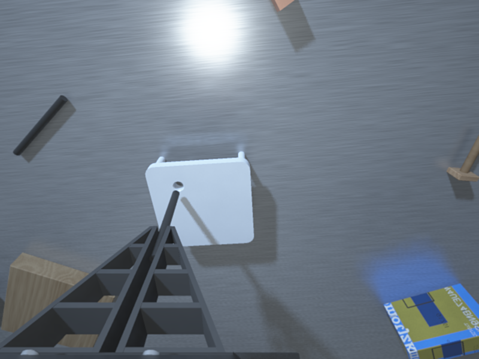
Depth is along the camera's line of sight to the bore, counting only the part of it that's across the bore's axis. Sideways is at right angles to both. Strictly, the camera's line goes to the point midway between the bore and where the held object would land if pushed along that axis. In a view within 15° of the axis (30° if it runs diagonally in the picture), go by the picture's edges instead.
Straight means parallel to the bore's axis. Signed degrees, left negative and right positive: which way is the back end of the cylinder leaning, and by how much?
+2°
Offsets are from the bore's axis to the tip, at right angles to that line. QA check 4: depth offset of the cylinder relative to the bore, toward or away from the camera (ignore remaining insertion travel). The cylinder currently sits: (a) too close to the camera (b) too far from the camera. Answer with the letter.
b
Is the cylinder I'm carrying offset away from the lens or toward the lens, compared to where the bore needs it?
It's offset away from the lens.
